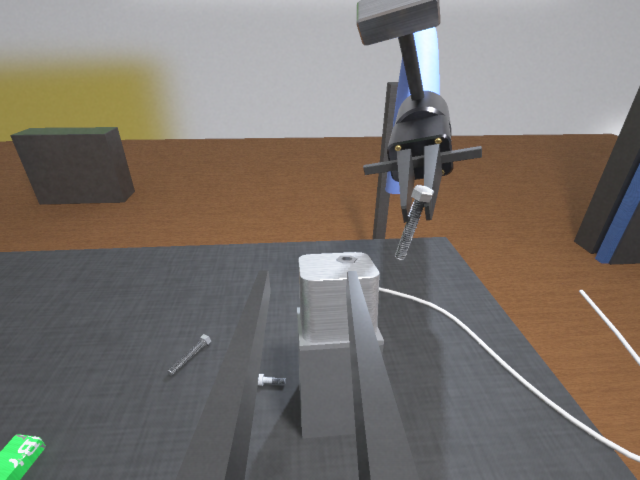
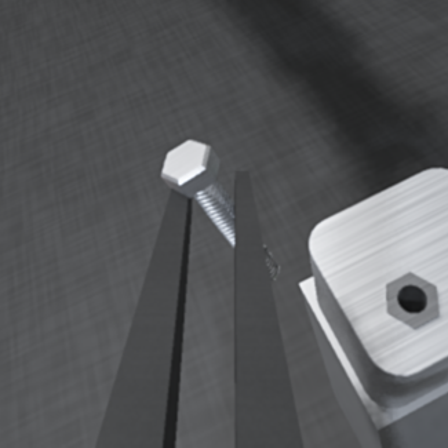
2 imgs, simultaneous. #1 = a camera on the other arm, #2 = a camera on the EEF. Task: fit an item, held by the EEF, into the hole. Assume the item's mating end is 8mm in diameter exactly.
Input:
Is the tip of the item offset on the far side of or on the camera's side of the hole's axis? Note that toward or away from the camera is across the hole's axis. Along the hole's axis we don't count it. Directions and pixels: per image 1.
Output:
camera's side
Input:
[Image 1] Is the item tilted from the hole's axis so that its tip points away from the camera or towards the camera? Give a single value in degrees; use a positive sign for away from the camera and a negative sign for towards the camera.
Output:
12
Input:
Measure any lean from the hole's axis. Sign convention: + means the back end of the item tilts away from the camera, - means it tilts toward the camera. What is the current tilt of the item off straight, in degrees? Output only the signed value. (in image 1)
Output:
-12
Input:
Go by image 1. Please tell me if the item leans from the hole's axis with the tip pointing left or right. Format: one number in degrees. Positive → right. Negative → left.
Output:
-13
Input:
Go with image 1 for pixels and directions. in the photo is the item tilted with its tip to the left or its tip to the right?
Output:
left
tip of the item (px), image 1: (399, 257)
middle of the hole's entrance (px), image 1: (346, 258)
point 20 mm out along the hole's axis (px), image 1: (347, 235)
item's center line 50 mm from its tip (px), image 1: (421, 197)
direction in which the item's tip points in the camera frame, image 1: [-0.18, 0.84, 0.52]
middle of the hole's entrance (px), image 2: (412, 299)
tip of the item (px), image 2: (268, 271)
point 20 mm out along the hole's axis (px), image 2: (418, 274)
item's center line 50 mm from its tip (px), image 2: (194, 173)
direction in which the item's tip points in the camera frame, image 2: [0.41, 0.66, 0.63]
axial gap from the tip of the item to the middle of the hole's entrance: 8.7 mm
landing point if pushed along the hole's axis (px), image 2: (271, 281)
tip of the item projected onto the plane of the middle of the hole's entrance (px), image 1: (398, 267)
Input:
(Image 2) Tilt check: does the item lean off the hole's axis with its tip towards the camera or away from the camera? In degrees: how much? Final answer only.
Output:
towards, 9°
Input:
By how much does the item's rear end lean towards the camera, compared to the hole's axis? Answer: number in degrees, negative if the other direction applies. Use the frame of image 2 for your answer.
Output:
-9
